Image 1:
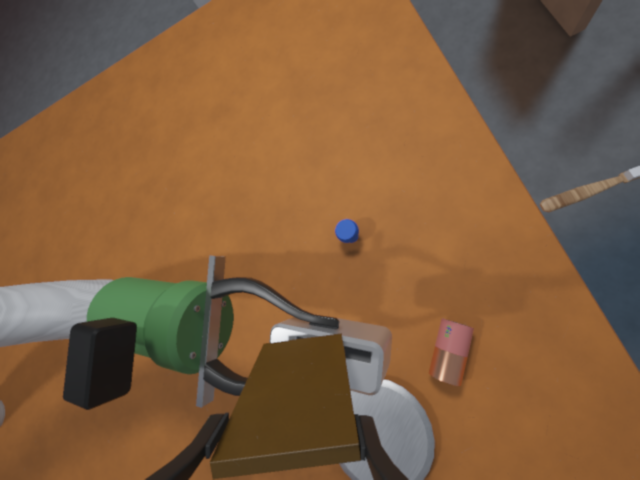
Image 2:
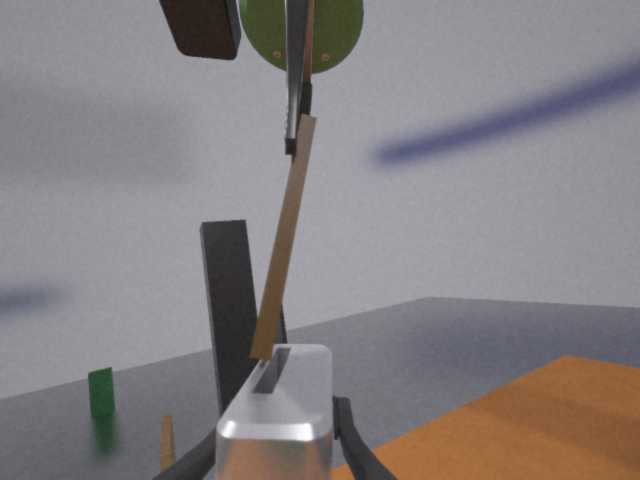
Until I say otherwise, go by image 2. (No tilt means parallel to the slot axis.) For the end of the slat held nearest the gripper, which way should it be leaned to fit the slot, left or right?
left
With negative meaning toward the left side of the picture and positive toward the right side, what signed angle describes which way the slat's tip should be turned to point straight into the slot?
+11.0°
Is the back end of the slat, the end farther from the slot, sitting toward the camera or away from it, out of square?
Away from it
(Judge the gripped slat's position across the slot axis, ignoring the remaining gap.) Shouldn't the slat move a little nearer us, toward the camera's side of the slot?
No
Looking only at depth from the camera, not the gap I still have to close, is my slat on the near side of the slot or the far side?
It's on the near side.
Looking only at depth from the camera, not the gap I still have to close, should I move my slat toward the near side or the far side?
Toward the far side.
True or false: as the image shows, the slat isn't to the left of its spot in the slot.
False
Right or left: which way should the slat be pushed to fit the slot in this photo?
It should be pushed to the right.
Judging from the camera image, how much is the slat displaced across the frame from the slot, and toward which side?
5.9 mm toward the left
